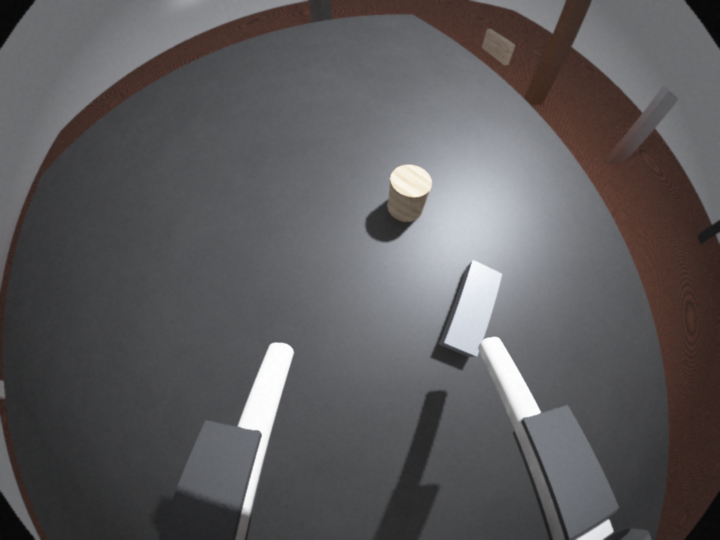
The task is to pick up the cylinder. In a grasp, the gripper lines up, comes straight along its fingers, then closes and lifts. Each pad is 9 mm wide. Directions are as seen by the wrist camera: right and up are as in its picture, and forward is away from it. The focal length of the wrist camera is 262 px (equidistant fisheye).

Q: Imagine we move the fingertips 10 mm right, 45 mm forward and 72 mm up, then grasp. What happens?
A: The fingers miss it, and close on air.
